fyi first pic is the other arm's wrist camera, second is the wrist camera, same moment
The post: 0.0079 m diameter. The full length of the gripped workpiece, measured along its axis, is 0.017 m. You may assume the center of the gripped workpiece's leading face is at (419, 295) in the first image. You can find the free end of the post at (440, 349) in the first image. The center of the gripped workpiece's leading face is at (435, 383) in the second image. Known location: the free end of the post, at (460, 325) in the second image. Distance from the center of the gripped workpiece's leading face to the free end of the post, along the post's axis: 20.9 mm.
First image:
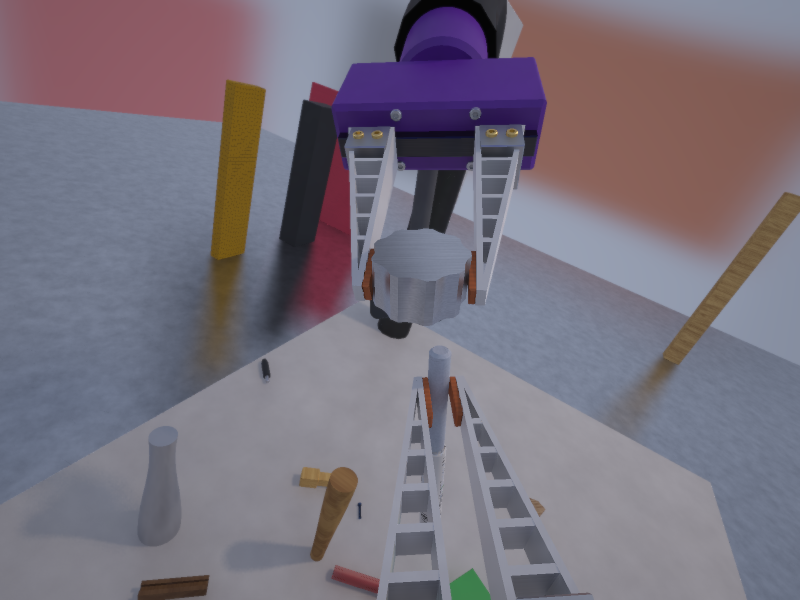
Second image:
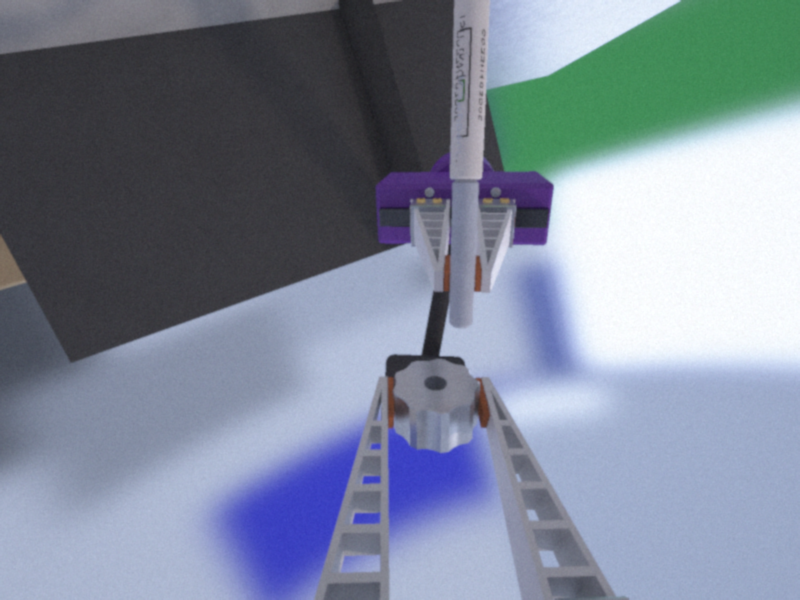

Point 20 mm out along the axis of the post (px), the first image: (443, 299)
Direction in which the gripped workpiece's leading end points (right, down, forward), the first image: [-0.02, 0.79, 0.61]
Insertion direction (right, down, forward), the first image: [-0.01, 0.89, 0.45]
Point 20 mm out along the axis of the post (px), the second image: (458, 380)
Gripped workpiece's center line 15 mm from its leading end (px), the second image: (435, 416)
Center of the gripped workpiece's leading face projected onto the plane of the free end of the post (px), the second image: (436, 326)
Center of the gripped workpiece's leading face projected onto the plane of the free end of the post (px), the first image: (417, 348)
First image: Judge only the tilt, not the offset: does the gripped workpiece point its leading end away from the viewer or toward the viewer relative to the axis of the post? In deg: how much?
Away, 11°
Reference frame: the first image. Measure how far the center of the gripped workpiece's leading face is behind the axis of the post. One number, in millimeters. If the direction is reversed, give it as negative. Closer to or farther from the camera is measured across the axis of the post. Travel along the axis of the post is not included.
+0.2
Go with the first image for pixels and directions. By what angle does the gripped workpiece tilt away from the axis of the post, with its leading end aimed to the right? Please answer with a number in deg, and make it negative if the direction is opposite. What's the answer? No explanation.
-1
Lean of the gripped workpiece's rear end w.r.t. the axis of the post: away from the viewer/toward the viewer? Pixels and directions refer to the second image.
Away
